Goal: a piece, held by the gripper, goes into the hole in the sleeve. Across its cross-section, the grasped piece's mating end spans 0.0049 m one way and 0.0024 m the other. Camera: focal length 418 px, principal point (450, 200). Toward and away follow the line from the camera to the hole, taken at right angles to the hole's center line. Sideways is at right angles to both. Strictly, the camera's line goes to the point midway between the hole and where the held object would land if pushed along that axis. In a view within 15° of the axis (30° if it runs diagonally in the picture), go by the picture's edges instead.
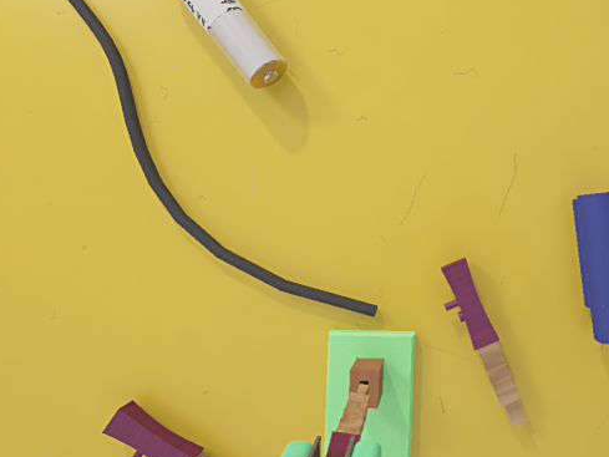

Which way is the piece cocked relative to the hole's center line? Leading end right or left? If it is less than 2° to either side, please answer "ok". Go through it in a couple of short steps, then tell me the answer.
Leading end at (362, 392)
20 mm back along its center line: (350, 431)
If it were straight, that would be at (347, 428)
The difference has a component of 3.7 px right
At about 4.17 px/mm, that's 3.7 / 4.17 = 0.9 mm
Its back end leans asin(0.9 / 20) = 3° that way, so its leading end points left
So: Left

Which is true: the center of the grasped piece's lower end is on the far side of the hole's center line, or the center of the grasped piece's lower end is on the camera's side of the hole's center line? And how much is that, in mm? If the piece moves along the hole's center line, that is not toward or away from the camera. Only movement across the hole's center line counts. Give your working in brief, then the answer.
Leading end at (362, 392), hole at (363, 389)
Gap along the axis ≈ 7.9 mm
Pushed straight in, it lands at (367, 381)
Its miss has a component of 9.0 px towards the camera
Scale that way ≈ 3.32 px/mm
Offset = 9.0 / 3.32 = 2.7 mm
So: Camera's side, 2.7 mm

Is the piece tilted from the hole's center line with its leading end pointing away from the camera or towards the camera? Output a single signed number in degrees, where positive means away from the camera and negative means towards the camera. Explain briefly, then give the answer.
Leading end at (362, 392)
20 mm back along its center line: (350, 431)
If it were straight, that would be at (347, 428)
The difference has a component of 1.4 px away from the camera
At about 4.26 px/mm, that's 1.4 / 4.26 = 0.3 mm
Its back end leans asin(0.3 / 20) = 1° that way, so its leading end points towards the camera
So: -1

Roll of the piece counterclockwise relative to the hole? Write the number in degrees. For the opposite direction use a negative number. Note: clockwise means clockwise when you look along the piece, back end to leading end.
-9
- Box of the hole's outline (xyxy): [359, 381, 368, 398]
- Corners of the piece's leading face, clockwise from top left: (360, 383), (368, 384), (365, 401), (357, 400)
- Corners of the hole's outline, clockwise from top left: (359, 381), (368, 381), (367, 398), (359, 397)
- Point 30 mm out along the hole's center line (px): (340, 443)
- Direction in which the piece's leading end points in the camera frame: [-0.06, -0.01, 1.00]
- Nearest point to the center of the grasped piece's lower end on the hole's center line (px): (358, 401)
